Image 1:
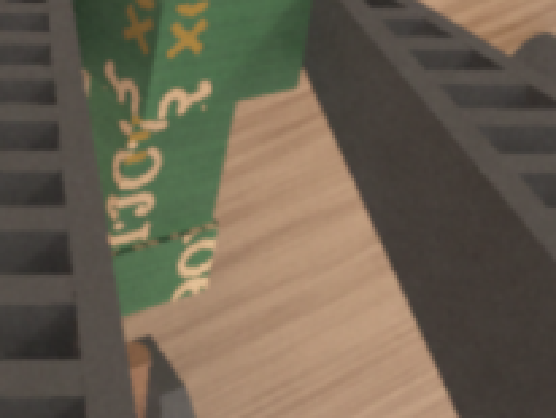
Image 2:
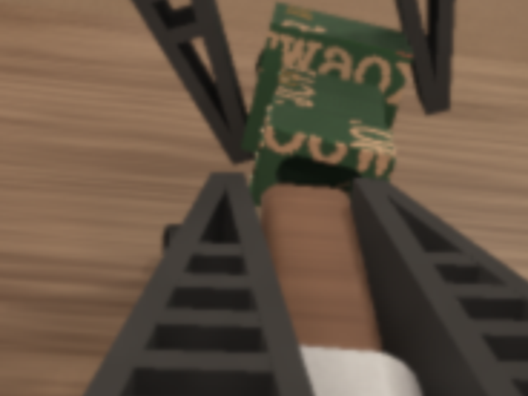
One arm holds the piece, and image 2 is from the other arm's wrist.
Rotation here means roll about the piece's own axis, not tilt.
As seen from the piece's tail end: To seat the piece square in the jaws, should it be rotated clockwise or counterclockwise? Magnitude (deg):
28° clockwise
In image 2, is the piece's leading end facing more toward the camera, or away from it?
toward
